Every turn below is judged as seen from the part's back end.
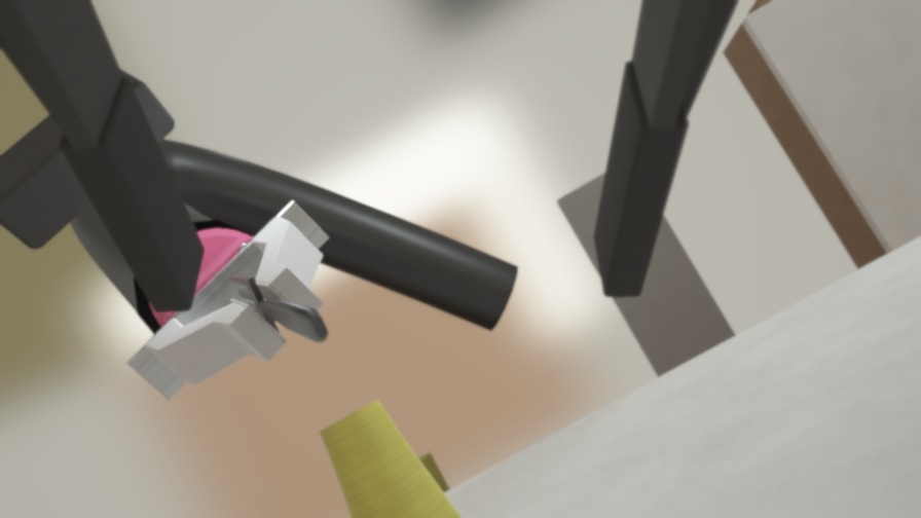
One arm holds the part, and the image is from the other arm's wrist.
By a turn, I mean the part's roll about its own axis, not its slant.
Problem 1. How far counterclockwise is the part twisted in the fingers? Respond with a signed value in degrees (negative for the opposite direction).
20.6
